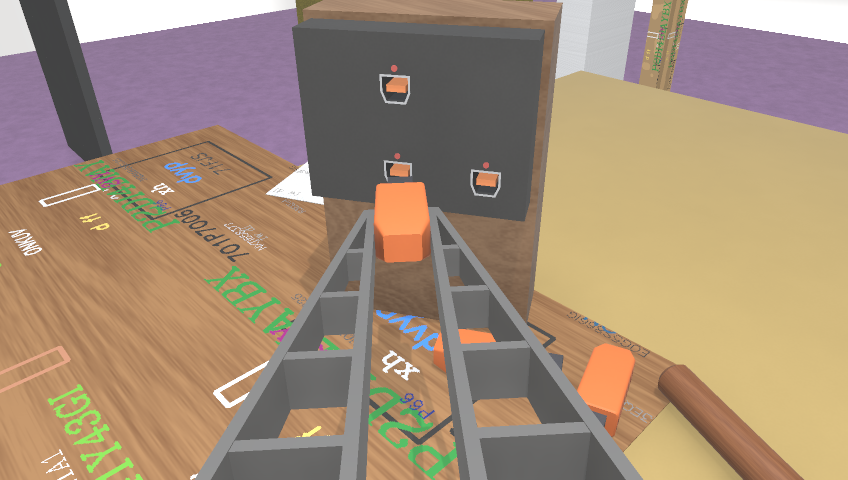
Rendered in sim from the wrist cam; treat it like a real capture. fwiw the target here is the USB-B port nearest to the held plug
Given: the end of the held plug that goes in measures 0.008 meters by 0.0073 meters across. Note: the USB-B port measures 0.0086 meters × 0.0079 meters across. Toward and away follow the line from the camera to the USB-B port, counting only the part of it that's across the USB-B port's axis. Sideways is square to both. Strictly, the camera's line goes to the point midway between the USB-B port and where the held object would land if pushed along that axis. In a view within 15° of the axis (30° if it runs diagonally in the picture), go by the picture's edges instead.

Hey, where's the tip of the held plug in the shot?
[400, 186]
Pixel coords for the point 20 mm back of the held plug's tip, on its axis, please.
[401, 209]
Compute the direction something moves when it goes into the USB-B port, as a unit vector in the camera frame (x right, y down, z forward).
[0.27, -0.50, 0.82]
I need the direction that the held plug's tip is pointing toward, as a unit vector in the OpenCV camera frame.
[-0.05, -0.42, 0.91]
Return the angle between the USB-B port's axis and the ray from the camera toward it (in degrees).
31
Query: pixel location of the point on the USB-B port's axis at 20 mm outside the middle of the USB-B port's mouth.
[378, 200]
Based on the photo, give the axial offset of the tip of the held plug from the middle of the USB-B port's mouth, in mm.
8.9
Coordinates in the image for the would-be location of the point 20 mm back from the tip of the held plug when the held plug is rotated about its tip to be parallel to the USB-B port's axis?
[380, 215]
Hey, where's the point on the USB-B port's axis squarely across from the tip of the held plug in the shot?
[390, 185]
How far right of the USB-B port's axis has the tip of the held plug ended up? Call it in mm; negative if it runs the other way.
+3.0
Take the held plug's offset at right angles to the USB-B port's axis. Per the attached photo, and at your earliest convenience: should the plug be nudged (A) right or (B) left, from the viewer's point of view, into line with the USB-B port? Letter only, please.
B
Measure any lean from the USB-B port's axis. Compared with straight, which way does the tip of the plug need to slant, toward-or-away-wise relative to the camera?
Toward the camera
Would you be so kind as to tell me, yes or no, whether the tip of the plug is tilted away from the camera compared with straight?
Yes
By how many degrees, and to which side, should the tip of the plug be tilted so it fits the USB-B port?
12° to the right
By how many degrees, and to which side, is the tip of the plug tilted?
12° to the left
